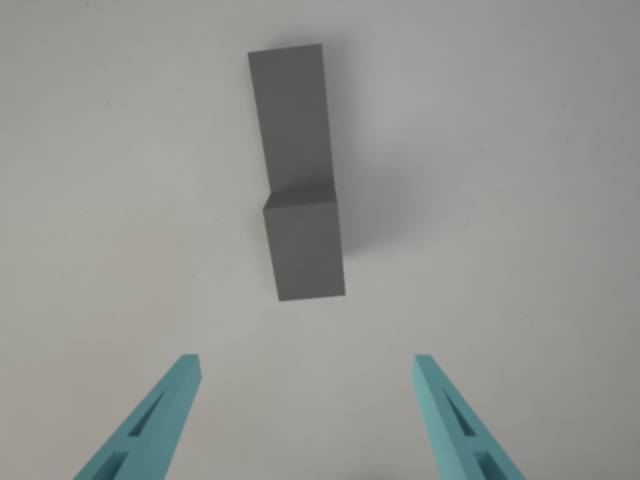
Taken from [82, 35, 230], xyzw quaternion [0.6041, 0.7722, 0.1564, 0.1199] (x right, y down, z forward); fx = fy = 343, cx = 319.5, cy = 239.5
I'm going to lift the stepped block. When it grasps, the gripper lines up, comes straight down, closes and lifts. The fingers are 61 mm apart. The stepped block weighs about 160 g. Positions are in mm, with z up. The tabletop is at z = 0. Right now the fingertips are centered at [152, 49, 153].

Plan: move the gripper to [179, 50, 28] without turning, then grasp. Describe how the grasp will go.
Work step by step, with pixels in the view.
Open fingertips: [258, 258] and [352, 259]
Their height above the table: 28 mm
Way in: clear.
The fingers overlap it by 23 mm from their tips.
Width at the pads: 41 mm
Once gripped, the pads press on it about 5° from head-on.
Weight: about 160 g
Center of mass: [303, 203], 35 mm horizontally from the middle of where it's gripped
The pads can hold that.
Answer: It's held firmly, and lifts cleanly.

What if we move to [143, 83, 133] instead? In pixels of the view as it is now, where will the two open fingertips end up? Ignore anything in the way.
[322, 322] and [502, 322]

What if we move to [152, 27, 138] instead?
[144, 319] and [335, 319]

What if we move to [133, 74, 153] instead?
[300, 329] and [524, 329]

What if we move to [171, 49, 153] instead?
[193, 412] and [391, 412]

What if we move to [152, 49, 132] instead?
[219, 322] and [397, 322]

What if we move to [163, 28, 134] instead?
[152, 339] and [330, 339]

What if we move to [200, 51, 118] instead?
[219, 391] and [359, 391]
